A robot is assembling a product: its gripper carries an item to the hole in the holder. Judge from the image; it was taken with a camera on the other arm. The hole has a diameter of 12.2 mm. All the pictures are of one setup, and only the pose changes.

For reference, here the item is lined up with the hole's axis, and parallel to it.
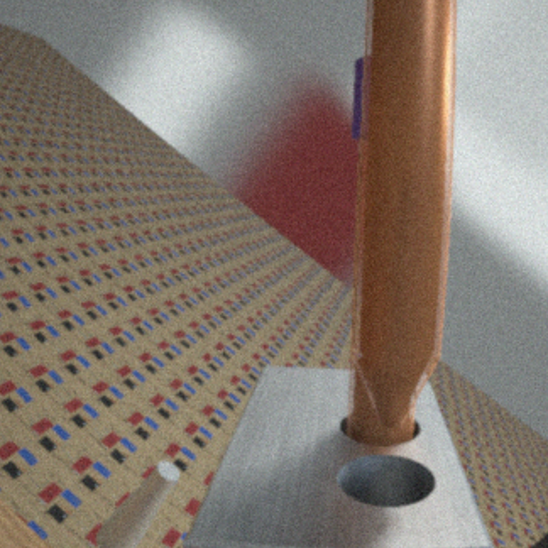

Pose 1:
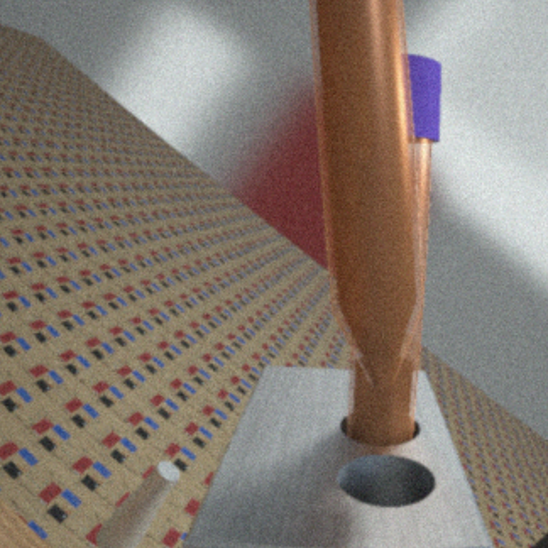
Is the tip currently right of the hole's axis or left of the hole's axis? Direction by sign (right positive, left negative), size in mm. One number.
-1.3
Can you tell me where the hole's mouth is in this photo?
[386, 478]
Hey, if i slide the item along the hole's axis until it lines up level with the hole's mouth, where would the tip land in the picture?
[375, 481]
